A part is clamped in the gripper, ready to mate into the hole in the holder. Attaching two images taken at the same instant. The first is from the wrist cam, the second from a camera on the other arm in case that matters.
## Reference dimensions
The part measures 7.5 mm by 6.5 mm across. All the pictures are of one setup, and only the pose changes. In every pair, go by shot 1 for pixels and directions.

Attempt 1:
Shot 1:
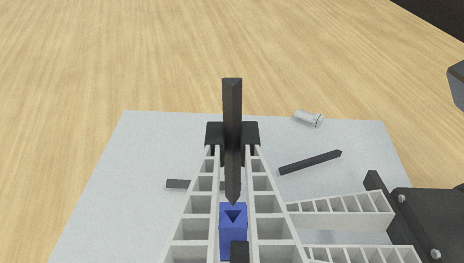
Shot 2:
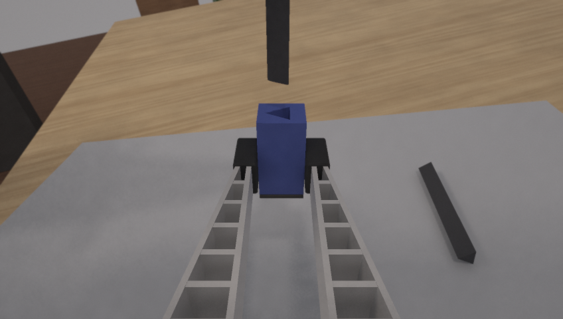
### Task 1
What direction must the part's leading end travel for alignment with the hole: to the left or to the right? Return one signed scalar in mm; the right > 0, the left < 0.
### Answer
0.0
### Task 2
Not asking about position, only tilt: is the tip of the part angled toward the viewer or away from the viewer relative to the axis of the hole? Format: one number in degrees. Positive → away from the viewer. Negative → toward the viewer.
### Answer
0.0
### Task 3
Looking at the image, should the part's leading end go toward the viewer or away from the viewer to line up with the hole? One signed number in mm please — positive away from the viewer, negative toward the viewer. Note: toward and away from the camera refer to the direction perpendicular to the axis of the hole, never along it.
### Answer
0.0
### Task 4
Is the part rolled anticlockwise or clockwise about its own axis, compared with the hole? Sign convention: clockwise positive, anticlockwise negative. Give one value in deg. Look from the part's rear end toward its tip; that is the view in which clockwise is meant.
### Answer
0.0

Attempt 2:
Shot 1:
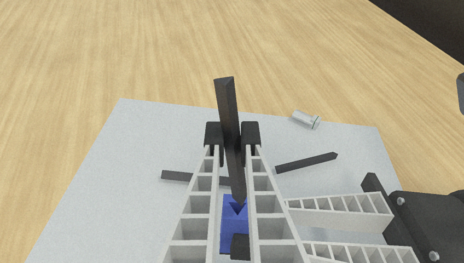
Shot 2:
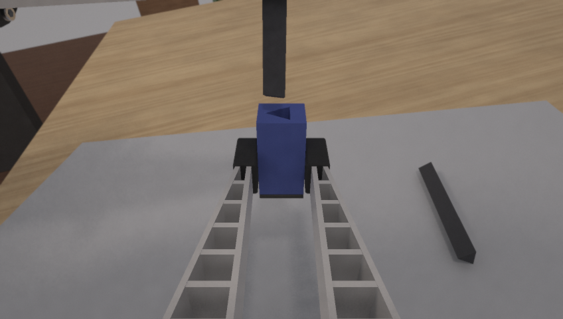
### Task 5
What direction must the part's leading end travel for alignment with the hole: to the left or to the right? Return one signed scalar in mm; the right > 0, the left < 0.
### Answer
-1.2
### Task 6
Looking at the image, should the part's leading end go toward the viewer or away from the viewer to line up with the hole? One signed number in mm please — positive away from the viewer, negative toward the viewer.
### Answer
1.3
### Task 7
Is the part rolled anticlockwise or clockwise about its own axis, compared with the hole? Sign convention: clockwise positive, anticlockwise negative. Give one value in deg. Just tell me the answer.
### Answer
-6.7

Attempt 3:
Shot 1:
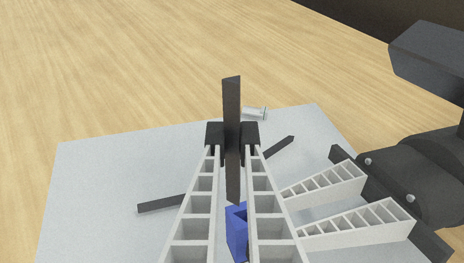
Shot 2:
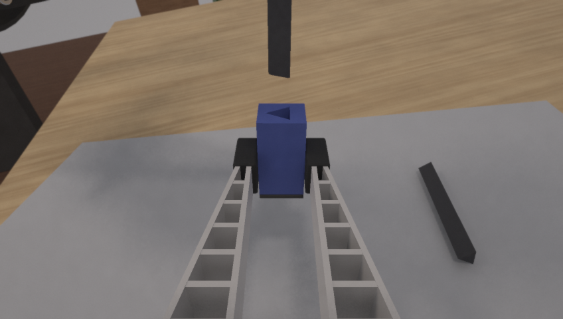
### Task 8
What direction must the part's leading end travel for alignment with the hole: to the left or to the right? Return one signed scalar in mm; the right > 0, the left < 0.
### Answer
3.8
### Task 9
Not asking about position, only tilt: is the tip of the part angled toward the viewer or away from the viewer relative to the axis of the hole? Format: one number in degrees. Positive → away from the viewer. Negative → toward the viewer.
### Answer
-0.3
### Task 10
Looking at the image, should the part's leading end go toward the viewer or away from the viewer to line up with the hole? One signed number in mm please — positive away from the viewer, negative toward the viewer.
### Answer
1.3
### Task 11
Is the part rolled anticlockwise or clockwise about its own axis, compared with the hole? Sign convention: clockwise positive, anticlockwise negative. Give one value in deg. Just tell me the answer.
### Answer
-4.4
